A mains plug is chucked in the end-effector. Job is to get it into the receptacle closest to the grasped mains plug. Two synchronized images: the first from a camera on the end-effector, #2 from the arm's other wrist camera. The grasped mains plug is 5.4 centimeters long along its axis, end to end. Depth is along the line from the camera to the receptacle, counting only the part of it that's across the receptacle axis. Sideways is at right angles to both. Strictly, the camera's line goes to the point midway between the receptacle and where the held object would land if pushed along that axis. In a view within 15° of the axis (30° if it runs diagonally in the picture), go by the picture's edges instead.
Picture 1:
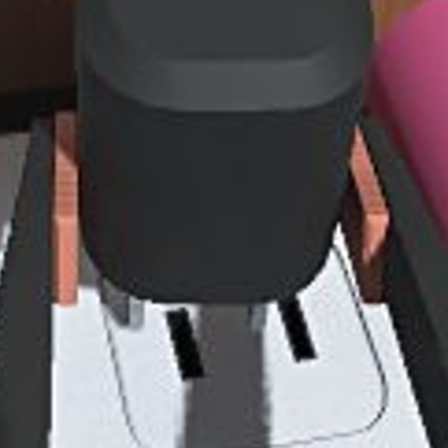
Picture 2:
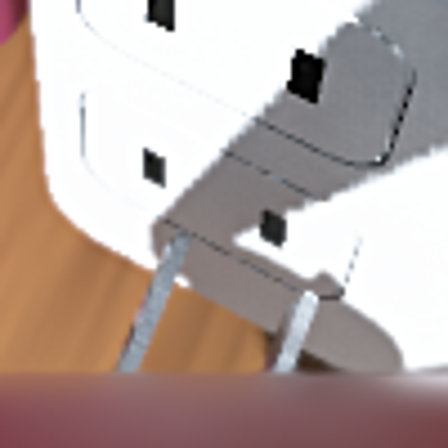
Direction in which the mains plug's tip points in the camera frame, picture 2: [0.38, -0.82, 0.42]
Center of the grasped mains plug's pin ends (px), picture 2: (241, 271)
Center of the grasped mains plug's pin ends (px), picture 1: (194, 303)
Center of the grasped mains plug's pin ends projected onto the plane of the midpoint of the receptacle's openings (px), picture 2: (262, 234)
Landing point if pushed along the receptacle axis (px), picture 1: (187, 321)
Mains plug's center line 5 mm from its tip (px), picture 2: (221, 319)
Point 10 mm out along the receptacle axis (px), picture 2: (161, 287)
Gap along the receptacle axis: 4.2 mm
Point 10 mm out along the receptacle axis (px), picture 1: (259, 290)
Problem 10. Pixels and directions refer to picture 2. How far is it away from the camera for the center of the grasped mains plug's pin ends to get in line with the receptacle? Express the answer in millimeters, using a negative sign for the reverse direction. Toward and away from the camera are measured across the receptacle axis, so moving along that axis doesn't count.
-1.5
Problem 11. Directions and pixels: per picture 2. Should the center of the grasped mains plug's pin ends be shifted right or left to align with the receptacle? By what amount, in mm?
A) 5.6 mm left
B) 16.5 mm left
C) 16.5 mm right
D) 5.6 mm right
A
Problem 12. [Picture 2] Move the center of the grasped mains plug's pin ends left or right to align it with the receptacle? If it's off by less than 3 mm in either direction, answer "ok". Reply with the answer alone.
Left
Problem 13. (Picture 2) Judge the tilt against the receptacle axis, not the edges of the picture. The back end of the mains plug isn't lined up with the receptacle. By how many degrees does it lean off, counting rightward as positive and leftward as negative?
+7°
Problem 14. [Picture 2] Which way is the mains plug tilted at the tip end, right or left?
Left
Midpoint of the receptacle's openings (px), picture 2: (213, 198)
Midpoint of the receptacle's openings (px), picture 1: (240, 334)
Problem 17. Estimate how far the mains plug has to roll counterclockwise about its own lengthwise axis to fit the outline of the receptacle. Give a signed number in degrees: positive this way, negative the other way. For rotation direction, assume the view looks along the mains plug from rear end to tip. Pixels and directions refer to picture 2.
12
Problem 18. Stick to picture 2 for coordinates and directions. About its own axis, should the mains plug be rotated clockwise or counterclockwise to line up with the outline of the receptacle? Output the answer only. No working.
Counterclockwise
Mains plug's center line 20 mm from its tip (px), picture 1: (204, 203)
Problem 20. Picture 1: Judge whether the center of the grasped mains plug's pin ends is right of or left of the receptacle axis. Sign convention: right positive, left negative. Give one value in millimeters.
-5.6
